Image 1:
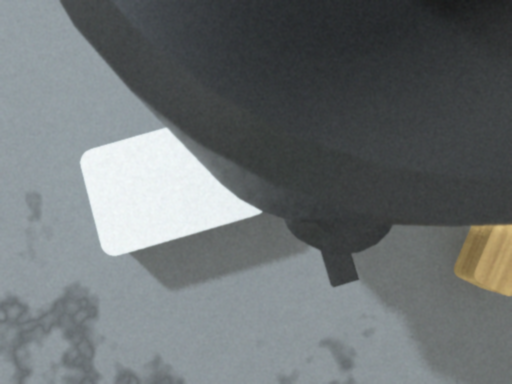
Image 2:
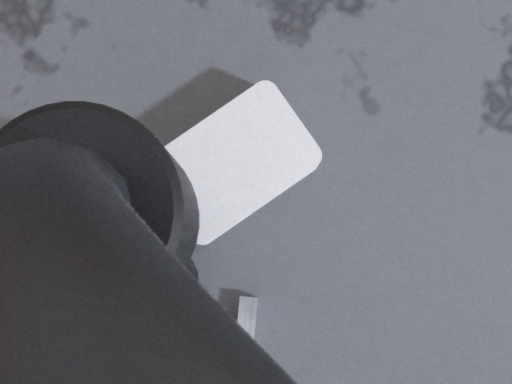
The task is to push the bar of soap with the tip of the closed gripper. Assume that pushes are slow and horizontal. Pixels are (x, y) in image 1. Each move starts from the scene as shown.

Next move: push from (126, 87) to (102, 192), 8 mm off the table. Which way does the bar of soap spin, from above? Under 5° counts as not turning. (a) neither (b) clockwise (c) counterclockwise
c

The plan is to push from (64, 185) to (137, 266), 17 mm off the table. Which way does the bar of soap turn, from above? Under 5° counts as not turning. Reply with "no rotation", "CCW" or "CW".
CCW

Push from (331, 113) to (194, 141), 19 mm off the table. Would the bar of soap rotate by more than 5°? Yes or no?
Yes

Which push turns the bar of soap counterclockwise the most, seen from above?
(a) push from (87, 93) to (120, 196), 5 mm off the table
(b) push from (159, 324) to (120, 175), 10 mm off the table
(a)
